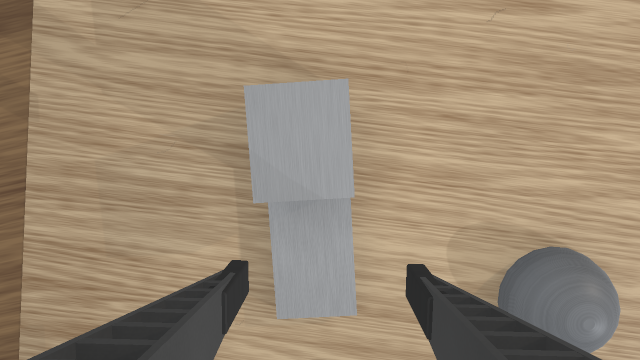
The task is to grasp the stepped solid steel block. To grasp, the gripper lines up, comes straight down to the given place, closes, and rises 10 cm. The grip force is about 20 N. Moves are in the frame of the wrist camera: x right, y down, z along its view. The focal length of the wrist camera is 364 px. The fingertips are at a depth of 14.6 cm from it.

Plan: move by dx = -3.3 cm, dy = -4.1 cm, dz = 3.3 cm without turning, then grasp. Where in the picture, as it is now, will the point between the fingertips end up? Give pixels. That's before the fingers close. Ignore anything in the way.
(259, 176)

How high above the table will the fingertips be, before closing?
2.8 cm

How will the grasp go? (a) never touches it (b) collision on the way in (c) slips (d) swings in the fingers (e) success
b
